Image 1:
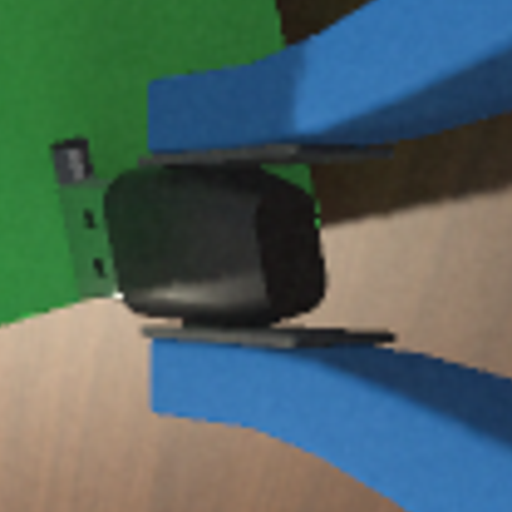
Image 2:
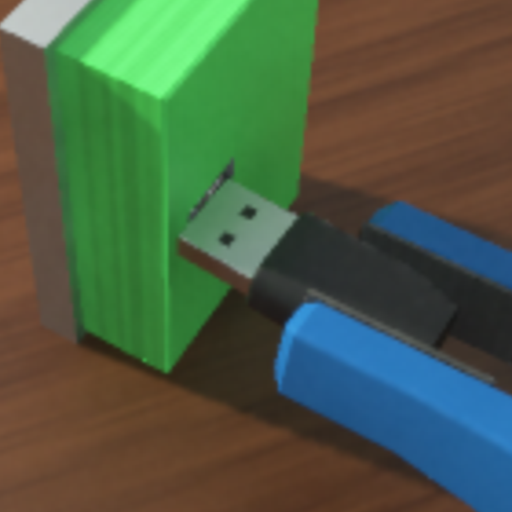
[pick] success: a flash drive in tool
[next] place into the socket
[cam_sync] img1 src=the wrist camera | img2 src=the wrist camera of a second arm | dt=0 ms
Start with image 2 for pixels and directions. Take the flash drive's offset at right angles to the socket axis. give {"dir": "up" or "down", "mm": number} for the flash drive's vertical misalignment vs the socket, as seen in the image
{"dir": "down", "mm": 2.9}
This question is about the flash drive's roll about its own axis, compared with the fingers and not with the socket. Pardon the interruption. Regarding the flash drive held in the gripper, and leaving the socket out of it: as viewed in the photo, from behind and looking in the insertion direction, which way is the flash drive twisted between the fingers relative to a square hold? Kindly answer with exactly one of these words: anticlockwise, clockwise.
anticlockwise
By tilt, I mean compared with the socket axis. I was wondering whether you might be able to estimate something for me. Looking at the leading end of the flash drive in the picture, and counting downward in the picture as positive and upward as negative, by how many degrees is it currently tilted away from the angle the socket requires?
-3°
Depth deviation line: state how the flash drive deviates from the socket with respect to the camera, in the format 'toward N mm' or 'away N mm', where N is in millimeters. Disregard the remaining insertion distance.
toward 3.4 mm
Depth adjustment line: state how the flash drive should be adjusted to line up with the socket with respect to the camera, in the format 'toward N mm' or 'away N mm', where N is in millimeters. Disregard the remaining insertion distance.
away 3.4 mm
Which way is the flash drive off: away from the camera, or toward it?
toward
